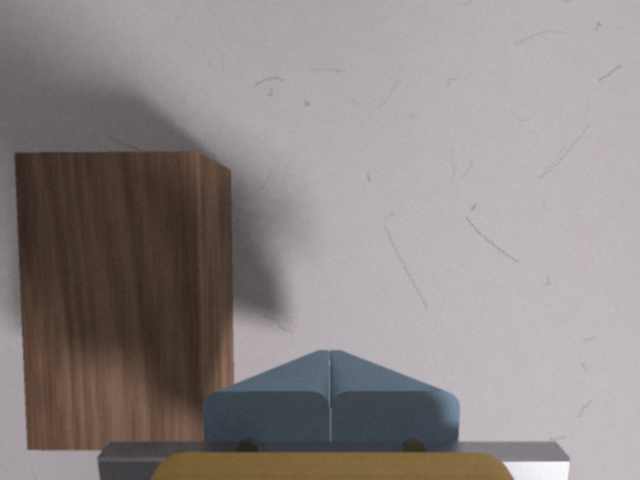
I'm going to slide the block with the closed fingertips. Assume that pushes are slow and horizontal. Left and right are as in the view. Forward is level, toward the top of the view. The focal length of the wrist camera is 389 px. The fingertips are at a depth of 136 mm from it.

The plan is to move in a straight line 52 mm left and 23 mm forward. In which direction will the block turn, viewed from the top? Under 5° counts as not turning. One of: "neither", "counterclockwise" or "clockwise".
neither
